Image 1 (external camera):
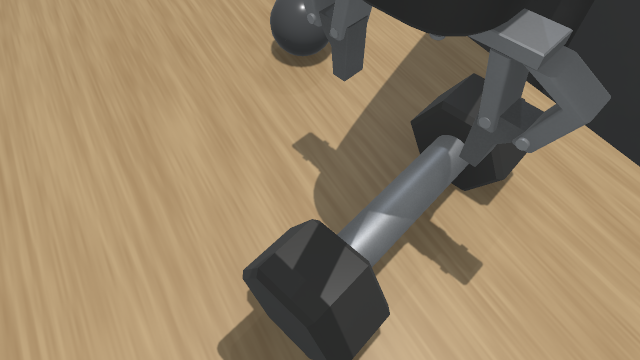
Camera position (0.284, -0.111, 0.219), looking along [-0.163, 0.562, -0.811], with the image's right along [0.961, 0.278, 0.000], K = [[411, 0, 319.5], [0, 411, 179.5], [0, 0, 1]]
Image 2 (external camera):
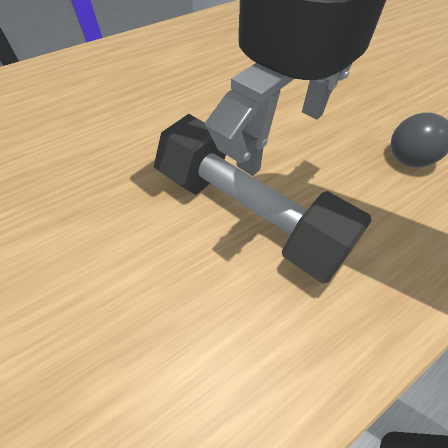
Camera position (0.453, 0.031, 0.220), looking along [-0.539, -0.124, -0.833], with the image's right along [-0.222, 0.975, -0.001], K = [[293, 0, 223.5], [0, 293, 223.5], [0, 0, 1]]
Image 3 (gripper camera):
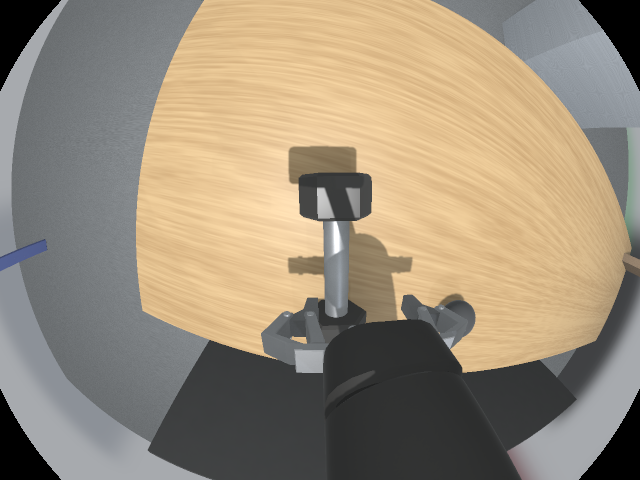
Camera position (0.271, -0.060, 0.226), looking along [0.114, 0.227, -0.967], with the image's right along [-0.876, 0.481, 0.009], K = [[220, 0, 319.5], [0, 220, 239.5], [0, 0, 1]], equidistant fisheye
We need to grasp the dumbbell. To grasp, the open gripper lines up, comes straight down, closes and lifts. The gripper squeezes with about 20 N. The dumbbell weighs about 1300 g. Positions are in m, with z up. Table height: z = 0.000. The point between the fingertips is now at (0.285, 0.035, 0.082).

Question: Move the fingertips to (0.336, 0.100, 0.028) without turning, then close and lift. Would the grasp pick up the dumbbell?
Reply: No.

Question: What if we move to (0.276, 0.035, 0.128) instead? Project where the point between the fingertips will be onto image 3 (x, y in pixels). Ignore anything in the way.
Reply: (387, 337)

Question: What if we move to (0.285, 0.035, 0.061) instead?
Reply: (357, 291)
